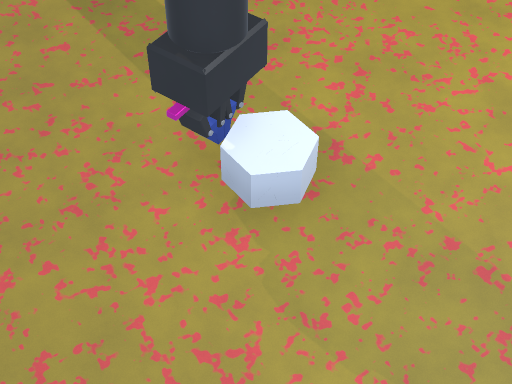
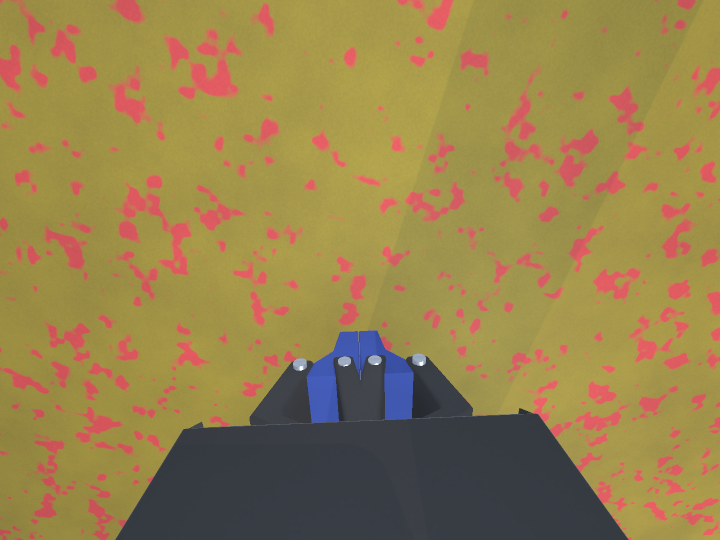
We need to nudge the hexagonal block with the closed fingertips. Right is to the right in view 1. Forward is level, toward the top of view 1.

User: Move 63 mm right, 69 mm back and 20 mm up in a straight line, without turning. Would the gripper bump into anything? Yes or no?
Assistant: Yes
